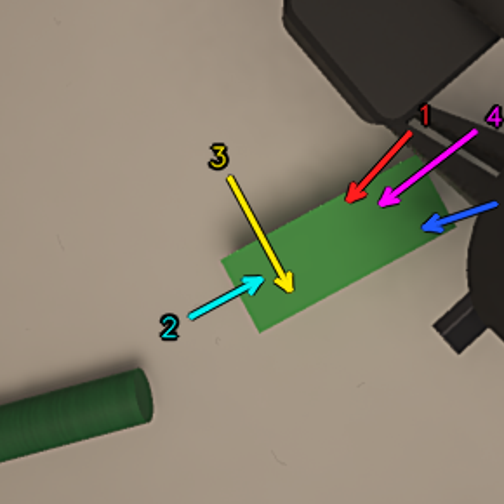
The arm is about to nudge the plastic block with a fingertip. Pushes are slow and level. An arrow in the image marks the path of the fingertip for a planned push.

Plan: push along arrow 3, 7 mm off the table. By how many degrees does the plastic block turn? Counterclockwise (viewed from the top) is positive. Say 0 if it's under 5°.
54
